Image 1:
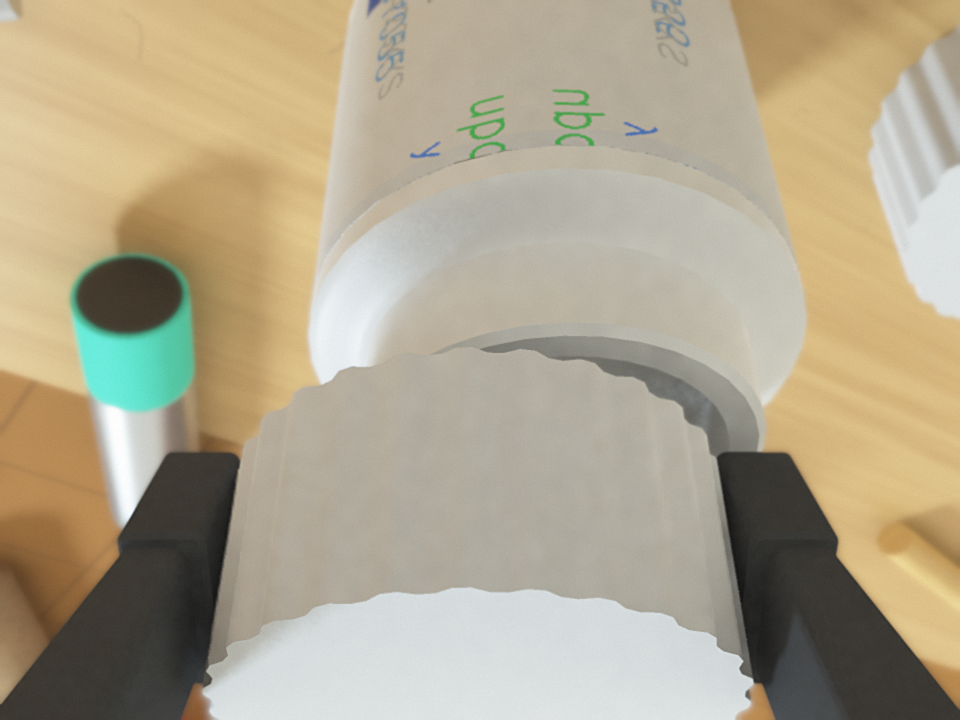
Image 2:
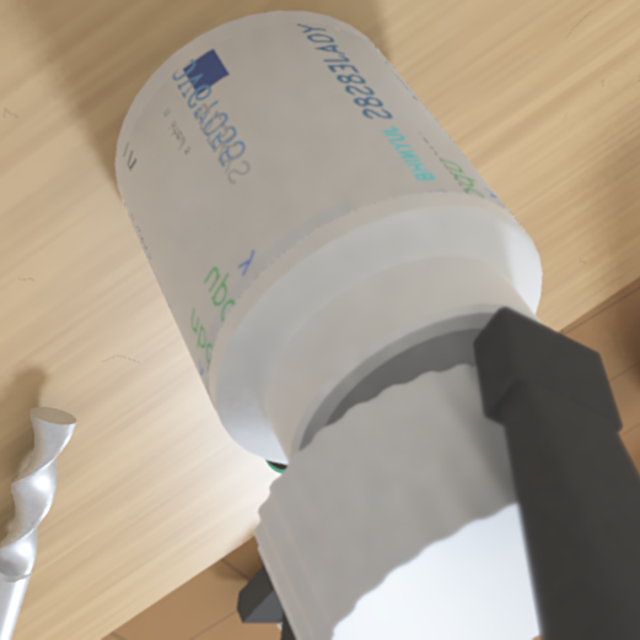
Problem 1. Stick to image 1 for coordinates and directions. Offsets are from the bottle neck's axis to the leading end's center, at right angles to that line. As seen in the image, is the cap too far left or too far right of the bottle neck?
Too far left
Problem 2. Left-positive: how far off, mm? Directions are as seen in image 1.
8.2 mm
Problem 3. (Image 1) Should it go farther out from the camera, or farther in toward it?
Farther out from the camera, 0.9 mm.
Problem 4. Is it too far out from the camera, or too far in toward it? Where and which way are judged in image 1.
Too far in toward the camera, 0.9 mm.
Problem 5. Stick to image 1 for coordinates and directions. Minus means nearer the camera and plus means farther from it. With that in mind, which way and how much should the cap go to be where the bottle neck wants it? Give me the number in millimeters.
+0.9 mm
